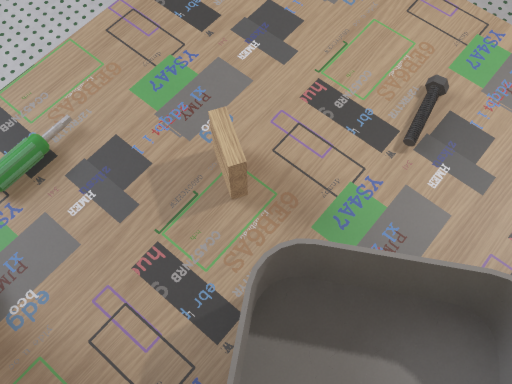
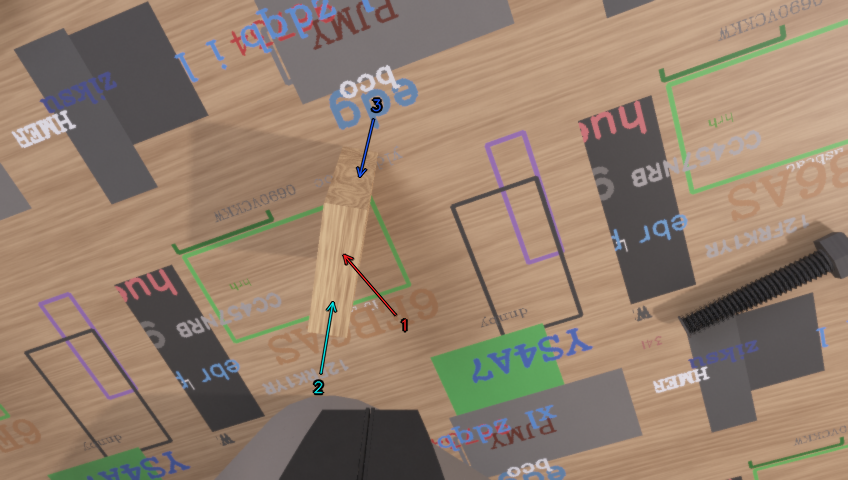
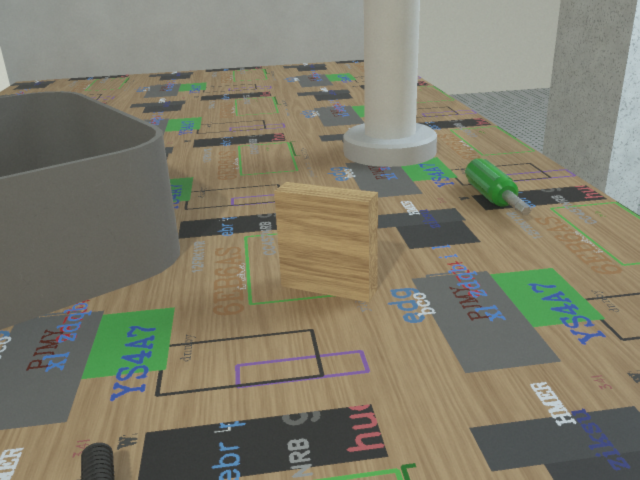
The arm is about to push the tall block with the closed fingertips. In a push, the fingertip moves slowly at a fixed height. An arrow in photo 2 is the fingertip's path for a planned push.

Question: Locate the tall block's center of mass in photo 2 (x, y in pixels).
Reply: (344, 237)

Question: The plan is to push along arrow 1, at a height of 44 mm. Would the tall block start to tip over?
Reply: Yes
